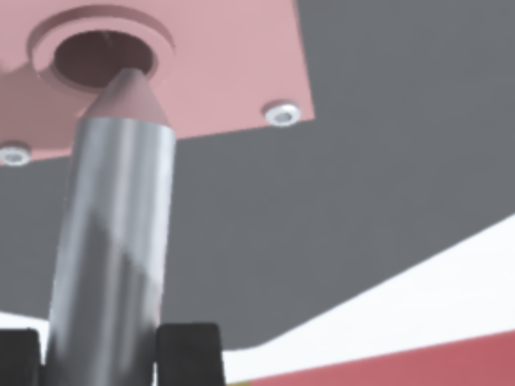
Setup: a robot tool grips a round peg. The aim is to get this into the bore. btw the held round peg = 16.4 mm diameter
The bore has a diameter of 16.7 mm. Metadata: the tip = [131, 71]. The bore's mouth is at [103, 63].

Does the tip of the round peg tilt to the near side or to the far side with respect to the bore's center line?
Near side

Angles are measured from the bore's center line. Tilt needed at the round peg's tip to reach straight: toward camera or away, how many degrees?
Away, 19°

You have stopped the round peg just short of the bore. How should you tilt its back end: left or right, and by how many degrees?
Right, 6°

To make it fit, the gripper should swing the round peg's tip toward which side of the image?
Left

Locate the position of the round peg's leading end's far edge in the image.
[132, 74]

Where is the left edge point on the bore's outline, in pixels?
[53, 63]

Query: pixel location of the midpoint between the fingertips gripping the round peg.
[99, 355]

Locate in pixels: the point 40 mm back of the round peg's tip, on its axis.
[103, 327]

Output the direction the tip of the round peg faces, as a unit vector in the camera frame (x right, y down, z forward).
[0.09, -0.94, 0.33]

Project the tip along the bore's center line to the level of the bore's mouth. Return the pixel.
[131, 62]

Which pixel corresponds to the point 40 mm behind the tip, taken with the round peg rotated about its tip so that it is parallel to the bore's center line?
[132, 310]
